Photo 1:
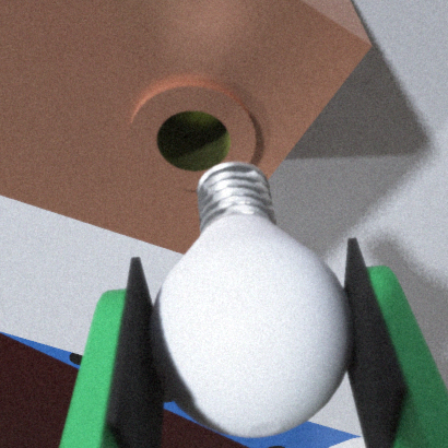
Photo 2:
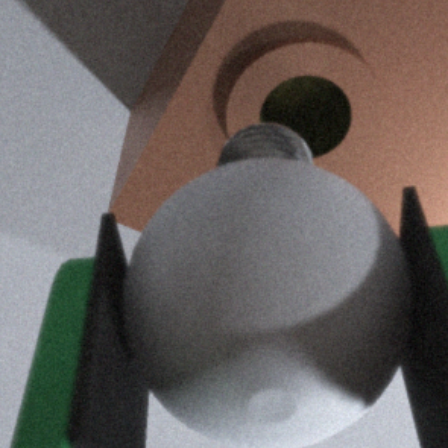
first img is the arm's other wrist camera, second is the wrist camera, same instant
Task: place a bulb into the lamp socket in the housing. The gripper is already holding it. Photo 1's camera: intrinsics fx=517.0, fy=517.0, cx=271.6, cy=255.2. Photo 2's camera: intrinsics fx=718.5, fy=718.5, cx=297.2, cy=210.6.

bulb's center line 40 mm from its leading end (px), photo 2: (270, 352)
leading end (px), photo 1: (233, 187)
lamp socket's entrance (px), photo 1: (193, 142)

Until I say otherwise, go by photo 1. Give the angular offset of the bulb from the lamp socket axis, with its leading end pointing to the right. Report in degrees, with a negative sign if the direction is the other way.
-2

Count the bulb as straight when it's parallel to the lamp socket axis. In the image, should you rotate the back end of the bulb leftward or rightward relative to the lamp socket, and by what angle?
Leftward, 2°
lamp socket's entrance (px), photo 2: (305, 118)
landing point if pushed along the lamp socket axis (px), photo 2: (260, 119)
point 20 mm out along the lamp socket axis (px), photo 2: (320, 183)
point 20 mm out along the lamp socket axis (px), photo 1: (194, 208)

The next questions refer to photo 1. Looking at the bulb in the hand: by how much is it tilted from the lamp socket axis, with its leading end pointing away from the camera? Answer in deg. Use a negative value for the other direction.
-3

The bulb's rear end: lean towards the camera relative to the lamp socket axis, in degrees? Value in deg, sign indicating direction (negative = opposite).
-3
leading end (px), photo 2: (265, 164)
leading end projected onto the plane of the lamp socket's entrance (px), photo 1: (229, 142)

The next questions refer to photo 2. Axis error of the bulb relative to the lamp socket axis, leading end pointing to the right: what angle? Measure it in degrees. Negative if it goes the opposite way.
2

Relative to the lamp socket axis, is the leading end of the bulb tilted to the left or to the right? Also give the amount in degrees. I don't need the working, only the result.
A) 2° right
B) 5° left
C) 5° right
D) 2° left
A
